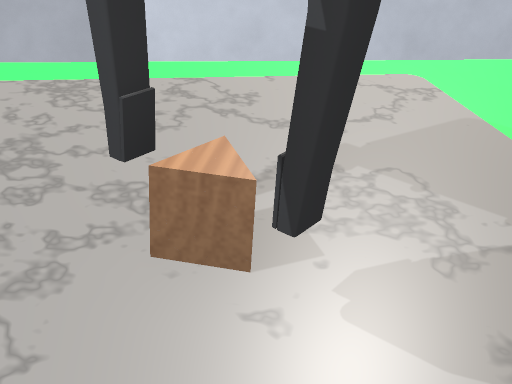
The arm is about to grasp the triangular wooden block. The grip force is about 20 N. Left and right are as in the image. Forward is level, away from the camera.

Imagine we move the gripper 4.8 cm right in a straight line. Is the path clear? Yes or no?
No
